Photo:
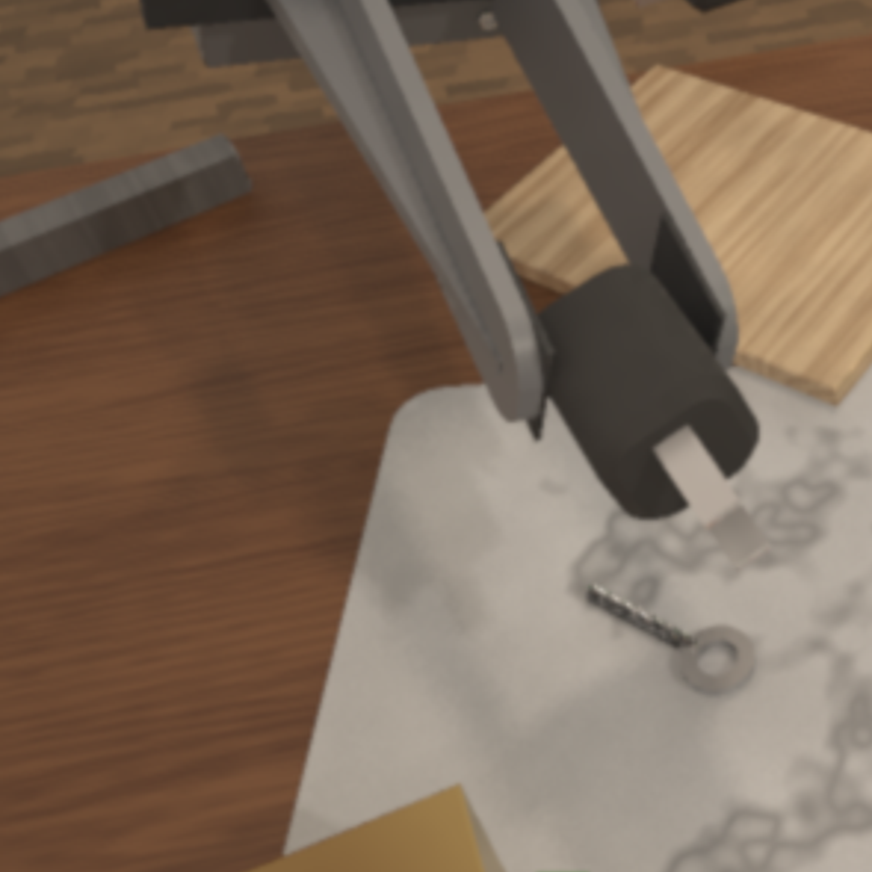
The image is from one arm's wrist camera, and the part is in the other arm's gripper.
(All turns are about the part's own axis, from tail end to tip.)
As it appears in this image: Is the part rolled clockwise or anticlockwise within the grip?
Anticlockwise
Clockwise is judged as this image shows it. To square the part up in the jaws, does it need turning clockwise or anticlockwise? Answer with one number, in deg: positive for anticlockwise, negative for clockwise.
-29
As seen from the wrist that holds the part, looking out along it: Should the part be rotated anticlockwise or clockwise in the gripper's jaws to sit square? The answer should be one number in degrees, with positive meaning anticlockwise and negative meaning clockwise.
29
